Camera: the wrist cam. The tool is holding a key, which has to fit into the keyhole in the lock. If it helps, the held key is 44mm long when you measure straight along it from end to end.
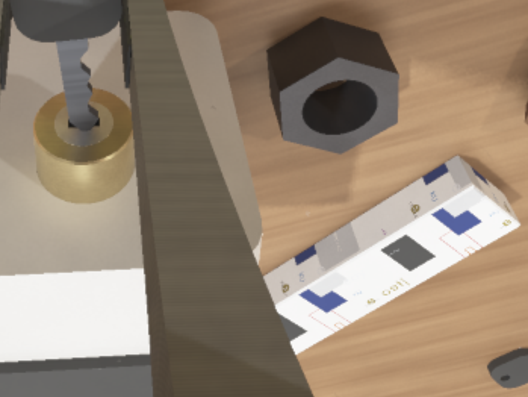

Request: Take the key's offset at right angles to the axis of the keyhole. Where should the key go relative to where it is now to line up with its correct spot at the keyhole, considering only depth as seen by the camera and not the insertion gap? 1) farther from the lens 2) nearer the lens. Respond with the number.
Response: 1
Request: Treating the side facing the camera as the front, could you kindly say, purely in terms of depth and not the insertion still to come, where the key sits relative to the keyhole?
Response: In front of it
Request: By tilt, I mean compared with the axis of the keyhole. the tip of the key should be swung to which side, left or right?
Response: left
